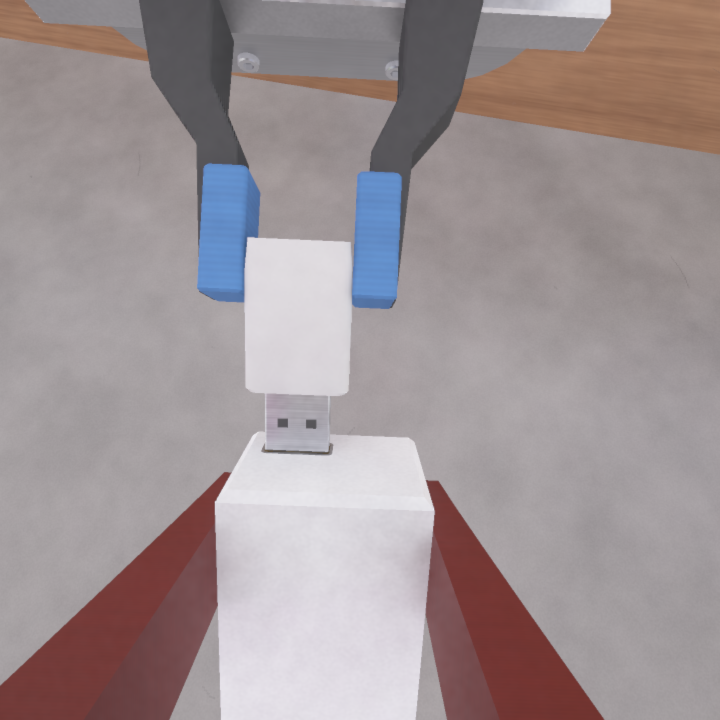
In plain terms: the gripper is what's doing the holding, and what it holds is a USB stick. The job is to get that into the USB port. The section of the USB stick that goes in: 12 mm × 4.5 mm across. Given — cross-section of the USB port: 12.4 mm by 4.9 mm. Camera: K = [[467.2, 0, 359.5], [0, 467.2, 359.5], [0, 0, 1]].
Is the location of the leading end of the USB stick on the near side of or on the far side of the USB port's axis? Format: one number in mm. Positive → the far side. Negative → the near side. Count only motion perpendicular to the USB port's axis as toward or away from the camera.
0.0
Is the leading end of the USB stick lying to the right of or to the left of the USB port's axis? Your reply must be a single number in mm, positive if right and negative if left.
0.0
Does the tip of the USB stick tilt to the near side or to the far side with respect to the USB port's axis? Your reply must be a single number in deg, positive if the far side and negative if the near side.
0
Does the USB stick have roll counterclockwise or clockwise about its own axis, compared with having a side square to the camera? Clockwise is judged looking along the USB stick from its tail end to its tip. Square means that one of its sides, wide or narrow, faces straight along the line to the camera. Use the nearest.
Clockwise
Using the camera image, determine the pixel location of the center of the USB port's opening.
[298, 447]
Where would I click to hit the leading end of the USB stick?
[298, 447]
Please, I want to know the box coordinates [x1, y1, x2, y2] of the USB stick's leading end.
[264, 441, 329, 453]
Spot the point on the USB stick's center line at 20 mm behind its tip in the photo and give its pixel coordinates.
[299, 346]
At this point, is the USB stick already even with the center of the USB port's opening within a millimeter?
Yes
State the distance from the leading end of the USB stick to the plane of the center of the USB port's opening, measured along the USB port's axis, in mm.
0.2
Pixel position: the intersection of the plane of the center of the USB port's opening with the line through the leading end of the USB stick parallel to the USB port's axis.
[298, 447]
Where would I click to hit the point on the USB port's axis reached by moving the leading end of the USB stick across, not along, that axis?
[298, 447]
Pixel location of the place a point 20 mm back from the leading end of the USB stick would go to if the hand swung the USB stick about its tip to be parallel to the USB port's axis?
[299, 346]
